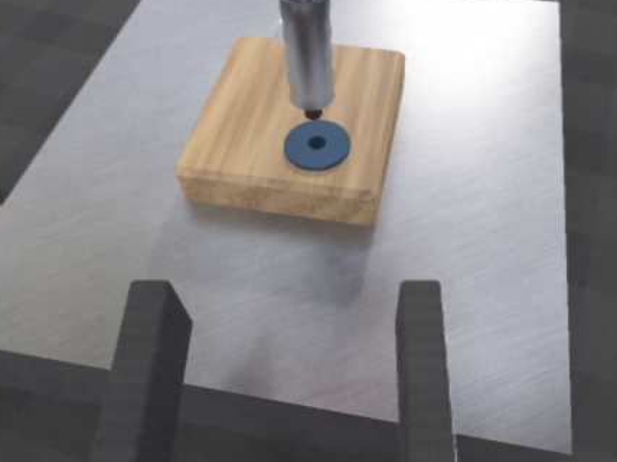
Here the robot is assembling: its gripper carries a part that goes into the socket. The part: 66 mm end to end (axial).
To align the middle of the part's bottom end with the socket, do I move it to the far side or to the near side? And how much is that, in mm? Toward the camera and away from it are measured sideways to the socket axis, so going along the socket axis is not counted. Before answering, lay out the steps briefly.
Tip at [313, 114], socket at [316, 142]
Gap along the axis ≈ 10.5 mm
Pushed straight in, it lands at [316, 142]
Its miss has a component of 0.0 px to the far side
Scale that way ≈ 2.8 px/mm
Offset = 0.0 / 2.8 = 0.0 mm
=> 0.0 mm
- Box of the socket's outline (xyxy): [307, 135, 326, 149]
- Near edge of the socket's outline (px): [317, 149]
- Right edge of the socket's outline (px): [326, 141]
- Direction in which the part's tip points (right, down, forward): [0.01, 0.69, 0.73]
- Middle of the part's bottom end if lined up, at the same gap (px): [313, 114]
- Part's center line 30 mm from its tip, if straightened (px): [301, 14]
